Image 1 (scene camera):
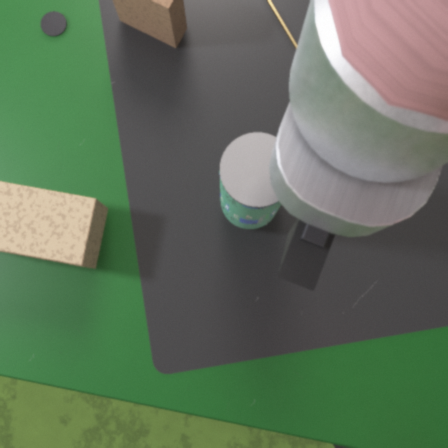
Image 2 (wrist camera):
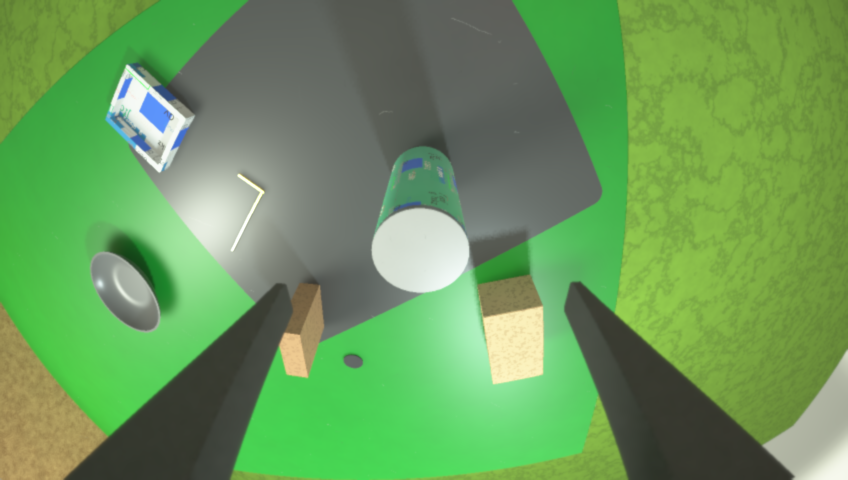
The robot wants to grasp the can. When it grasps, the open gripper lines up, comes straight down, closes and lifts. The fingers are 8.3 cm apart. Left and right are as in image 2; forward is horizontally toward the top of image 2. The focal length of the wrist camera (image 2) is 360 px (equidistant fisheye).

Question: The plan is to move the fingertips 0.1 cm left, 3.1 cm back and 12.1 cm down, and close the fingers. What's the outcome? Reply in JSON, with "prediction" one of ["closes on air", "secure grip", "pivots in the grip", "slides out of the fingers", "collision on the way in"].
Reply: {"prediction": "secure grip"}

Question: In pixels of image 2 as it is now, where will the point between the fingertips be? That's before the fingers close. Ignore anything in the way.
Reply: (425, 216)
